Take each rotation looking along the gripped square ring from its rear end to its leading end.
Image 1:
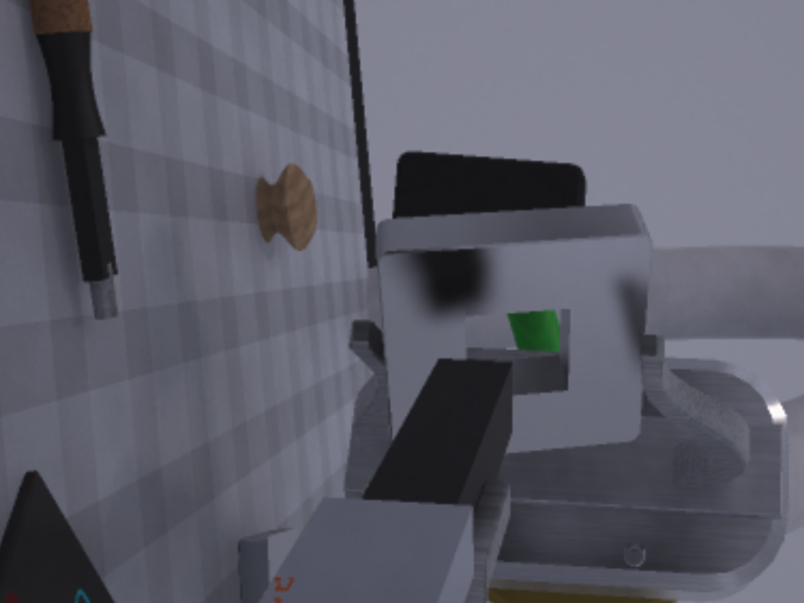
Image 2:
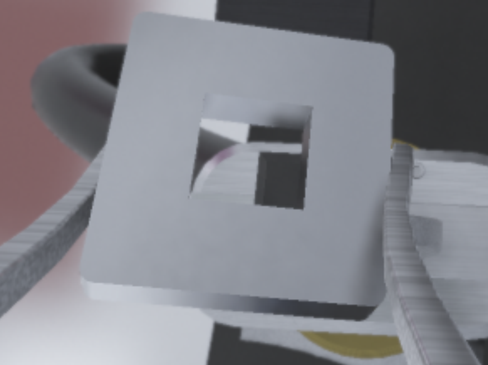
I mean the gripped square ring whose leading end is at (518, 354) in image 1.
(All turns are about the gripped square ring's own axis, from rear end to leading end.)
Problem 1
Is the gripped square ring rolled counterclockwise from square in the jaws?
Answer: yes
